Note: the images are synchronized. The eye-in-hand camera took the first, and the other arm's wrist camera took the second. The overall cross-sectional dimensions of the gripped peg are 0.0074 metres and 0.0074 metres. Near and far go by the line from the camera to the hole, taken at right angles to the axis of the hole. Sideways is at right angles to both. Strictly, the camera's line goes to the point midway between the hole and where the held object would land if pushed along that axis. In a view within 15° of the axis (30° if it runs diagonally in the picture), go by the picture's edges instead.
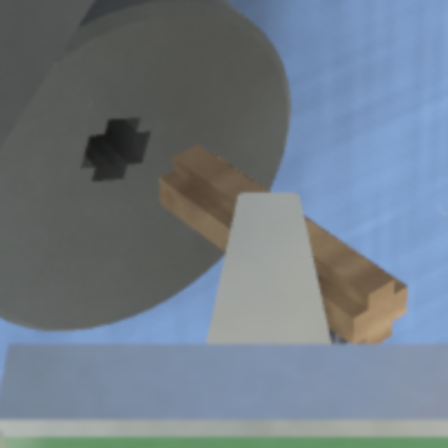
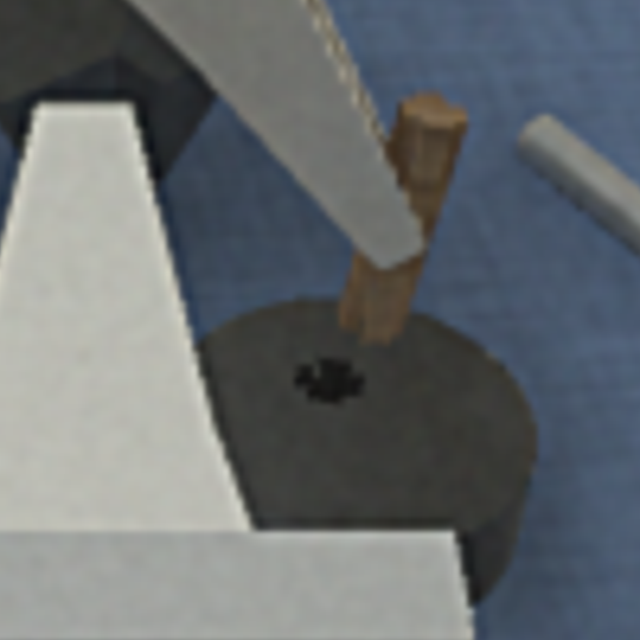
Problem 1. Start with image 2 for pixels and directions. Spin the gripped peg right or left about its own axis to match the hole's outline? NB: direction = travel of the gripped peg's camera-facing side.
left
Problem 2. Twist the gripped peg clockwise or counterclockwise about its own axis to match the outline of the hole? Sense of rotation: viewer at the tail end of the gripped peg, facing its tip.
clockwise
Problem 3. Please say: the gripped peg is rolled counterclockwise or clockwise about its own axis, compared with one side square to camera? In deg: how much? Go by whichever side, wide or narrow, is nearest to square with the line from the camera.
Hard to tell from this view: probably between 10.0° counterclockwise and 48.0° counterclockwise. I'd look again from closer, or from another side.
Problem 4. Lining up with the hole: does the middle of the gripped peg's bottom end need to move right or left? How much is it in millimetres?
3.7 mm left
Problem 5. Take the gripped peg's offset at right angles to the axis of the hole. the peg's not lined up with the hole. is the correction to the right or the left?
to the left
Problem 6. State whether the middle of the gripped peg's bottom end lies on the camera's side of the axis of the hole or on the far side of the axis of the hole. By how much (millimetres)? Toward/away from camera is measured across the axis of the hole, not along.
1.2 mm to the far side
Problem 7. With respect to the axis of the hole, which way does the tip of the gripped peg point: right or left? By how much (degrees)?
6.9° left
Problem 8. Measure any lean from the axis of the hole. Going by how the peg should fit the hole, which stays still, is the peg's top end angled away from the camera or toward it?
The top end is angled 4.7 degrees away from the camera.
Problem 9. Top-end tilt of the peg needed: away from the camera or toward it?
The top end needs tilting 4.7° toward the camera.
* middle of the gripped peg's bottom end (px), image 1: [186, 178]
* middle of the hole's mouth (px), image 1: [116, 149]
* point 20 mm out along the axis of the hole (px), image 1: [209, 249]
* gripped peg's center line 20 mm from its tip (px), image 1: [309, 265]
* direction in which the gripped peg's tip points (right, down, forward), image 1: [-0.66, -0.45, 0.60]
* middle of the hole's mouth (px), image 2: [329, 380]
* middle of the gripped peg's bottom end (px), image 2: [368, 323]
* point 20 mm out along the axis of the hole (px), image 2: [347, 253]
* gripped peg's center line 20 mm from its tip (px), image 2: [411, 187]
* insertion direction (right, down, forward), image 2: [-0.04, 0.76, 0.65]
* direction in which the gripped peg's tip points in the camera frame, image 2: [-0.17, 0.78, 0.60]
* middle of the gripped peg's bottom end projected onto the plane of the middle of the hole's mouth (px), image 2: [360, 378]
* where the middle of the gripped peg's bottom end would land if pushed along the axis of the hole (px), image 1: [146, 136]
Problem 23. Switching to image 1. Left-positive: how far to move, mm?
3.5 mm
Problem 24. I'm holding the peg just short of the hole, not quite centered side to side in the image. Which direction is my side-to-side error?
Rightward.
